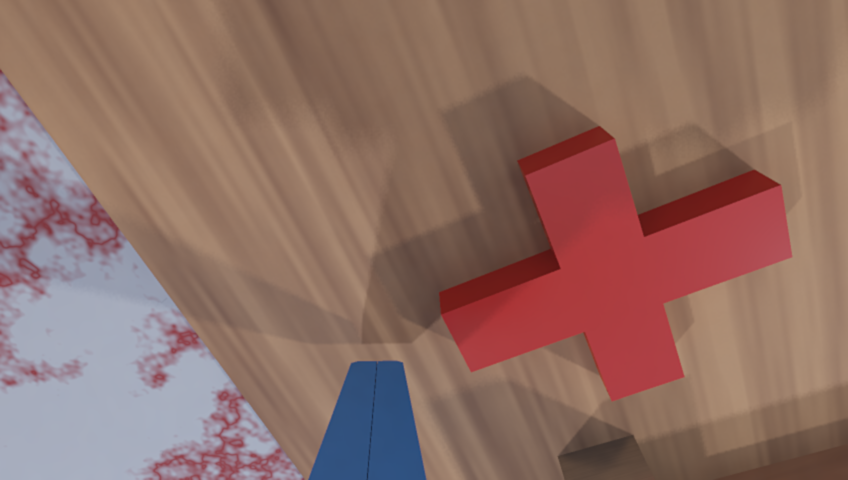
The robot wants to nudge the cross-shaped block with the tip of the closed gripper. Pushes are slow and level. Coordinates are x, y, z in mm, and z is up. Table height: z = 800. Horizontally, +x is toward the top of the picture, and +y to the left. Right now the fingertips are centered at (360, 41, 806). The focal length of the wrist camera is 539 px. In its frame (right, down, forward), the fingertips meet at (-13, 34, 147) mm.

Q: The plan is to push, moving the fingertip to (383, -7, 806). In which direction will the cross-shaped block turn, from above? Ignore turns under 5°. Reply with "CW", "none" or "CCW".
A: none

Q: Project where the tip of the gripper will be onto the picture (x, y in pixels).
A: (560, 292)

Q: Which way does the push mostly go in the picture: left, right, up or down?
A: right

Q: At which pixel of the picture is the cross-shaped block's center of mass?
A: (606, 275)
